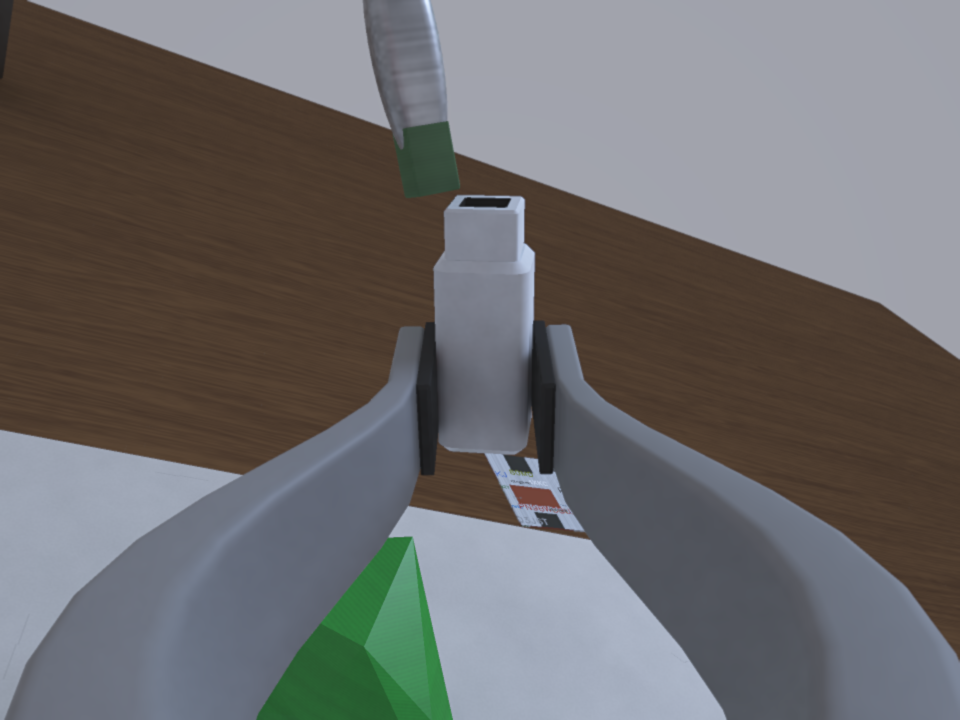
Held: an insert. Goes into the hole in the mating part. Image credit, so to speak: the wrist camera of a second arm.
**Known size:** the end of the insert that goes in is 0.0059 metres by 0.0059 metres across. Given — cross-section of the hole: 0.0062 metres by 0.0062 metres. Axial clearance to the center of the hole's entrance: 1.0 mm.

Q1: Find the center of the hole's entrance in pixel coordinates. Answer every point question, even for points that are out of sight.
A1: [485, 202]
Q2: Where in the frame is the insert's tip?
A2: [432, 193]
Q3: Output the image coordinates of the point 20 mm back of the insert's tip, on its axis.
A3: [401, 31]
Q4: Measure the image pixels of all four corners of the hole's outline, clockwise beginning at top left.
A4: [465, 197], [511, 198], [507, 207], [457, 206]
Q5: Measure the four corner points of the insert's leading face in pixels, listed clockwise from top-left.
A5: [404, 198], [445, 190], [461, 188], [418, 197]
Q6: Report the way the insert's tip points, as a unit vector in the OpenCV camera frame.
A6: [0.18, 0.96, 0.24]
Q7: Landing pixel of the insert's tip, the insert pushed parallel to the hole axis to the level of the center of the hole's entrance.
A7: [432, 201]
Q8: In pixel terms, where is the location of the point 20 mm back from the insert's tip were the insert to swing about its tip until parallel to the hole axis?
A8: [427, 27]
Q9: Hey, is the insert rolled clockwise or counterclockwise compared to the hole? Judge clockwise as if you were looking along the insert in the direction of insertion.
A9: Counterclockwise
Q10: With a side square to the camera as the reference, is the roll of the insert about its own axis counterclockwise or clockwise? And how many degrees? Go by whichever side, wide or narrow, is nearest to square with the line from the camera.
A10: Counterclockwise, 19°
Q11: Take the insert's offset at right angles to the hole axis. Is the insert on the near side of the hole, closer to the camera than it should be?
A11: No
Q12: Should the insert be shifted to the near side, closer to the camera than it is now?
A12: Yes
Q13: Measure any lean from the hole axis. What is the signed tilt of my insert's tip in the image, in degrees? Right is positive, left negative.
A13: 10°
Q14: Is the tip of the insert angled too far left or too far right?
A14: Too far right
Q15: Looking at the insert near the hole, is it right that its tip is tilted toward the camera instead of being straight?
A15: Yes
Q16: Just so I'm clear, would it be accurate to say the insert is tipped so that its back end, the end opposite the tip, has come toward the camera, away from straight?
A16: No
